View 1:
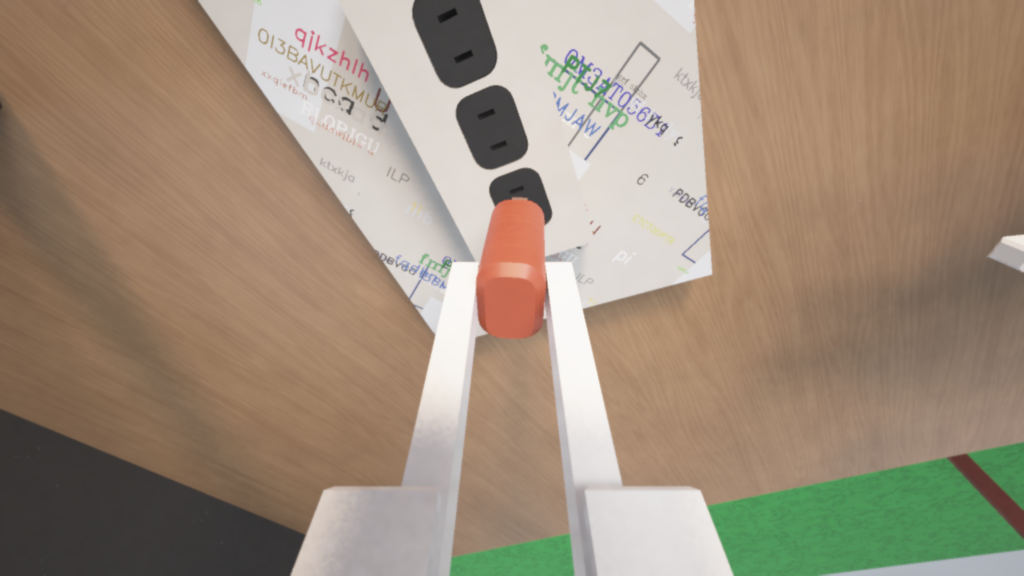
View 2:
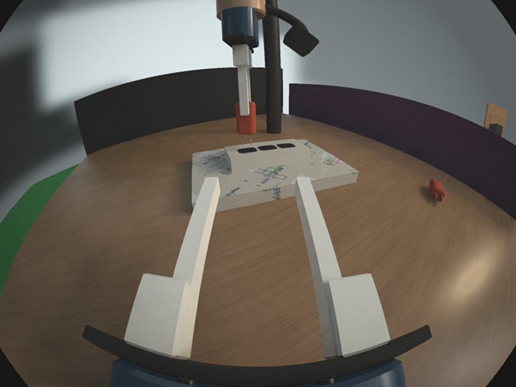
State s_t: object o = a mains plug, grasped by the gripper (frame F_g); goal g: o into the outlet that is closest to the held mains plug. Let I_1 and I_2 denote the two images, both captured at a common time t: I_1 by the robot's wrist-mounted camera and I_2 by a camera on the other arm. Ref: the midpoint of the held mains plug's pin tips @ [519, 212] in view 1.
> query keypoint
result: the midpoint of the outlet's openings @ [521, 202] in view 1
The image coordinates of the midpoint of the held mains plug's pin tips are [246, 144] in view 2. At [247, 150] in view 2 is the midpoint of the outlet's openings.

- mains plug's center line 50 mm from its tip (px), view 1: [512, 280]
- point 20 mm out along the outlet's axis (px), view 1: [521, 223]
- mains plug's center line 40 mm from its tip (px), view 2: [245, 118]
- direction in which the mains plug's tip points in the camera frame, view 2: [0.01, 0.87, 0.49]
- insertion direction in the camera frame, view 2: [0.03, 0.85, 0.53]
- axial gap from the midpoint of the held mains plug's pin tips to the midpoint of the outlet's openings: 9.5 mm
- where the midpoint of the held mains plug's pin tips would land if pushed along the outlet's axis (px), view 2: [247, 150]
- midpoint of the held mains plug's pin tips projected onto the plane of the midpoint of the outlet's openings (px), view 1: [519, 203]

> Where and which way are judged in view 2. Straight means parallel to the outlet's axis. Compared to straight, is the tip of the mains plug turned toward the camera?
Yes

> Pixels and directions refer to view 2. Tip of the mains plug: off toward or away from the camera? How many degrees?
Toward, 2°

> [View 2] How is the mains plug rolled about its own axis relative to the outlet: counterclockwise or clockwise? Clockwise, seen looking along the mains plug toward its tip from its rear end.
clockwise
